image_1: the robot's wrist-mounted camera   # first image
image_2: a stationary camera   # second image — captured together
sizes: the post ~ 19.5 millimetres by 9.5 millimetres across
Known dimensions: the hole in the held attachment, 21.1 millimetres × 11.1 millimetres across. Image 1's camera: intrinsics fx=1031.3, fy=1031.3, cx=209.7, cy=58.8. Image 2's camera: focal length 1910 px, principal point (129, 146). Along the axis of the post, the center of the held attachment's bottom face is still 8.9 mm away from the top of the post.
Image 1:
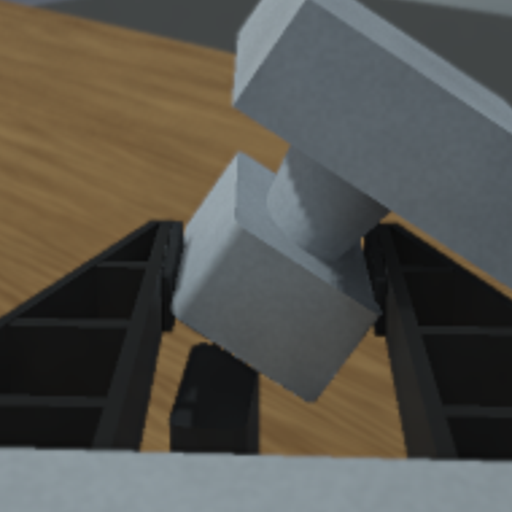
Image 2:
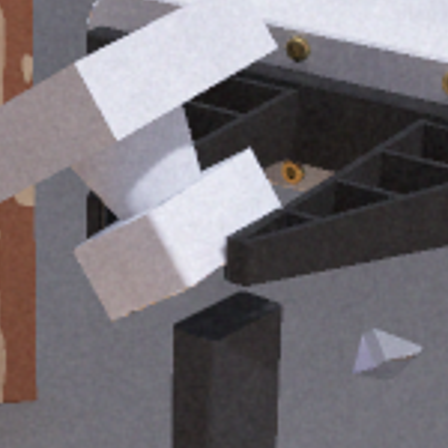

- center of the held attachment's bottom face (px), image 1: (243, 307)
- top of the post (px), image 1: (217, 383)
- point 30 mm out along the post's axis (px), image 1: (214, 162)
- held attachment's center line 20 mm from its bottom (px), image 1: (331, 184)
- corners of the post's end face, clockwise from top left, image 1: (192, 341), (261, 346), (245, 431), (166, 425)
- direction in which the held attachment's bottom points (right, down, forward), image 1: [-0.55, 0.82, 0.18]
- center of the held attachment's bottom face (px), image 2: (201, 269)
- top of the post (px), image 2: (228, 315)
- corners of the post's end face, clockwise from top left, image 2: (169, 325), (242, 289), (285, 305), (213, 342)
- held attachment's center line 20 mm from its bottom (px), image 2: (143, 164)
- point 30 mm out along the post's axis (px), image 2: (233, 149)
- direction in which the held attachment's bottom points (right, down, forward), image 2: [0.48, 0.88, 0.03]
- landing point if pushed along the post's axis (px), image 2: (200, 317)
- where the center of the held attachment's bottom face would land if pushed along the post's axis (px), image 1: (243, 368)
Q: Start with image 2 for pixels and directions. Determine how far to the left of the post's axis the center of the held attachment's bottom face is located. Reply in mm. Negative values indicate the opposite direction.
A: 4.7
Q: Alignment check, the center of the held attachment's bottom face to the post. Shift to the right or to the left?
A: right
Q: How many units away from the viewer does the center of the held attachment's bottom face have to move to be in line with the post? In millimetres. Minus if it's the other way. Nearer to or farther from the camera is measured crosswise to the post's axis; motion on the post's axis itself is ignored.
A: 1.1
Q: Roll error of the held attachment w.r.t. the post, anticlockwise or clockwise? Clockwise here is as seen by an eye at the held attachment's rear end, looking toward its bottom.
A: anticlockwise
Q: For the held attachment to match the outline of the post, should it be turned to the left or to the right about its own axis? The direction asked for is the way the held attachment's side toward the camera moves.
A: left
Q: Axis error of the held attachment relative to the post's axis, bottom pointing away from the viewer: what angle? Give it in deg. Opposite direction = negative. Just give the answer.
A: -17.2
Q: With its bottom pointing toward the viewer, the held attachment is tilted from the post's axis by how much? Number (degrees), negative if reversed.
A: 17.2
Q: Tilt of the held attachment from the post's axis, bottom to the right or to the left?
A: right
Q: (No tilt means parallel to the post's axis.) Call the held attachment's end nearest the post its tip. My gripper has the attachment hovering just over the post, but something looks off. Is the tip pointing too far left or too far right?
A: Too far right.
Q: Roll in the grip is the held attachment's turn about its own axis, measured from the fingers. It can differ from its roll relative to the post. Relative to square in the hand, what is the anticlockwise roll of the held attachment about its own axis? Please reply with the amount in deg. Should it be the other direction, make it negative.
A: 1.5
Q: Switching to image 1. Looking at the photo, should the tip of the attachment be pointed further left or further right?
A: It should be pointed further right.
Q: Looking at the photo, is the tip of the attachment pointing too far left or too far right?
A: It's pointing too far left.
